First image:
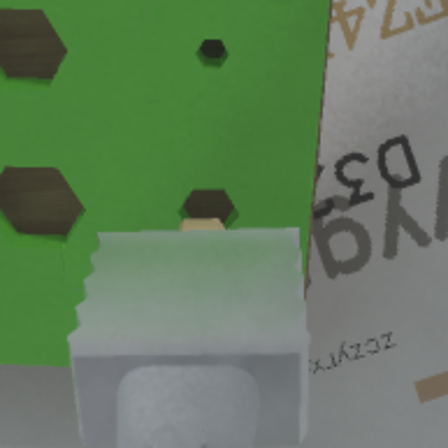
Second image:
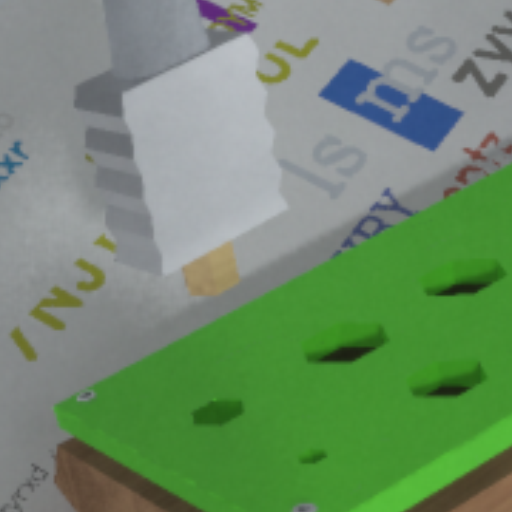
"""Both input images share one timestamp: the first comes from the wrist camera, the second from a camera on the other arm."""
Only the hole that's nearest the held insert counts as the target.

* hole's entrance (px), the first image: [208, 214]
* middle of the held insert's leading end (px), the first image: [202, 245]
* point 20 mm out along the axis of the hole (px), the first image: [203, 270]
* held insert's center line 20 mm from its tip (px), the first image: [196, 312]
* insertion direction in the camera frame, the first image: [0.07, -0.58, 0.81]
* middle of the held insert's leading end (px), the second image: [212, 283]
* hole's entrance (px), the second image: [218, 411]
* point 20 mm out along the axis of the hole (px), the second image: [193, 318]
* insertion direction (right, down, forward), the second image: [0.29, 0.83, 0.47]
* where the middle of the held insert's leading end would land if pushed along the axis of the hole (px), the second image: [248, 425]
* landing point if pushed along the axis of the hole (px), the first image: [208, 163]
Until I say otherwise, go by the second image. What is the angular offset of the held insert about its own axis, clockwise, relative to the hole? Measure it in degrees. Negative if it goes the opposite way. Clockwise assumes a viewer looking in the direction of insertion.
-3.5
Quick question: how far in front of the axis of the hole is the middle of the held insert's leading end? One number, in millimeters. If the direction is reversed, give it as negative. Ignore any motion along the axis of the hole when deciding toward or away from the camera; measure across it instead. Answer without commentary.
8.2
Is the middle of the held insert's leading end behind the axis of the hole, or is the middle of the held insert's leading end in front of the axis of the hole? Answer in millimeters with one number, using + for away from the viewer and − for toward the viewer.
-8.2
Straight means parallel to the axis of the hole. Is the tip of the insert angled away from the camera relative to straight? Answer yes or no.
yes
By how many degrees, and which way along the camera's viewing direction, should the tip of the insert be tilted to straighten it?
1.8° toward the camera
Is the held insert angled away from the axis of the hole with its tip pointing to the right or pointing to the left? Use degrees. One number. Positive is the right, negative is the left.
-1.1
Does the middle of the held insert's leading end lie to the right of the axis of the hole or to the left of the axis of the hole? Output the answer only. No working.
right
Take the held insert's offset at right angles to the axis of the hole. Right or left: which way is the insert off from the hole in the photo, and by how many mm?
Right, 4.8 mm
